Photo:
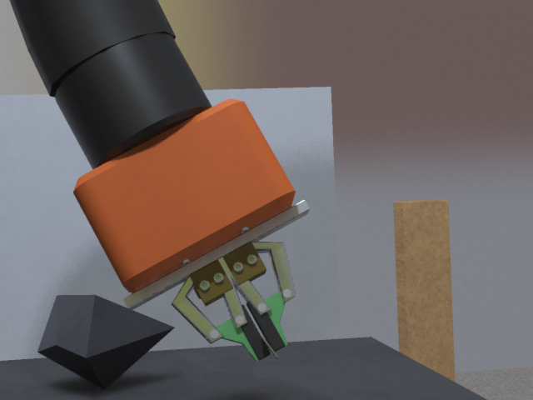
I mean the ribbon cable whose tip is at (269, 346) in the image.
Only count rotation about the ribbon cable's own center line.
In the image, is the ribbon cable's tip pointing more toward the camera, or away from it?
Toward
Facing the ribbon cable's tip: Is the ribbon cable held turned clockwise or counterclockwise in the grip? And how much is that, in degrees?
Counterclockwise, 8°
